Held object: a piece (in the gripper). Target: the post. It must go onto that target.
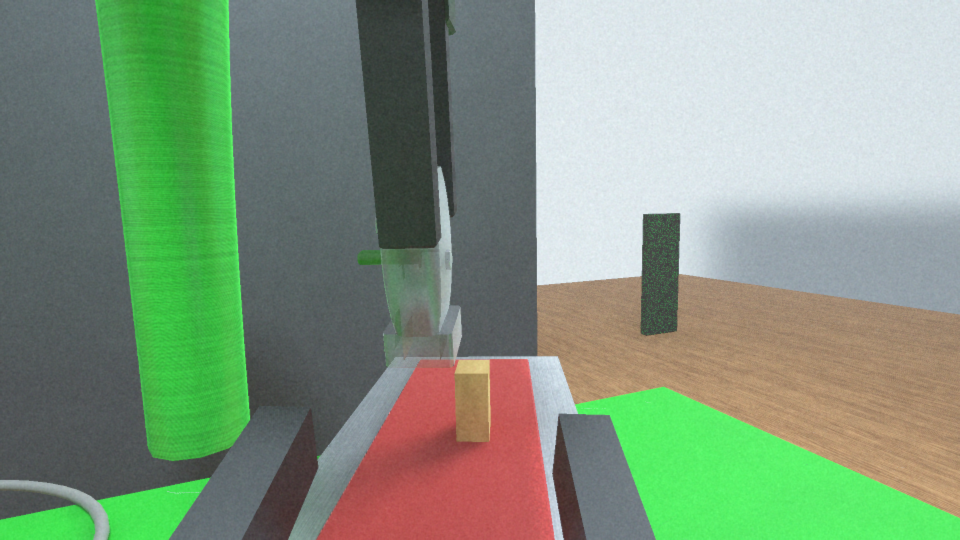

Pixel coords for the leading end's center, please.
[426, 350]
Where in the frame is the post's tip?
[472, 366]
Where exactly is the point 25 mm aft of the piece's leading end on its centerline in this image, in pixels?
[420, 262]
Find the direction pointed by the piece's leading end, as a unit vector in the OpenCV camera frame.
[0.03, 0.96, 0.28]
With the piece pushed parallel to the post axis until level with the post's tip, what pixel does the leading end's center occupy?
[426, 366]
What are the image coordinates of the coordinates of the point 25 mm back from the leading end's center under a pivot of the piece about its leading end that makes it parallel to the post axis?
[423, 259]
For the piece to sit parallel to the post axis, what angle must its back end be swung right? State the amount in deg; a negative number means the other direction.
1.5
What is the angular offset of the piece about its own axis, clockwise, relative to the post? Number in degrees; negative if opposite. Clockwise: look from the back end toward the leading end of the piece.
1.3
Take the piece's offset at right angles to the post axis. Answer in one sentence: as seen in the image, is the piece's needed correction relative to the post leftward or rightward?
Its needed correction is rightward.
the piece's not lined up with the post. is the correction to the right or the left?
to the right
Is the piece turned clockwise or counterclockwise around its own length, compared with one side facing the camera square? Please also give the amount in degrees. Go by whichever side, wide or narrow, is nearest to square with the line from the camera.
clockwise, 12.0°
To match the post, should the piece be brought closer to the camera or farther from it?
Closer
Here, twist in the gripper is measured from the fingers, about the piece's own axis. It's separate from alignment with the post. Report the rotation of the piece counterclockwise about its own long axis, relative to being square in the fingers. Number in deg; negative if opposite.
-1.3
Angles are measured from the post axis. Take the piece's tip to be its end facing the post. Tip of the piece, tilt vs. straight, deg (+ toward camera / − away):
-9.2°
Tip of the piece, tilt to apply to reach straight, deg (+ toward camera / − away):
9.2°
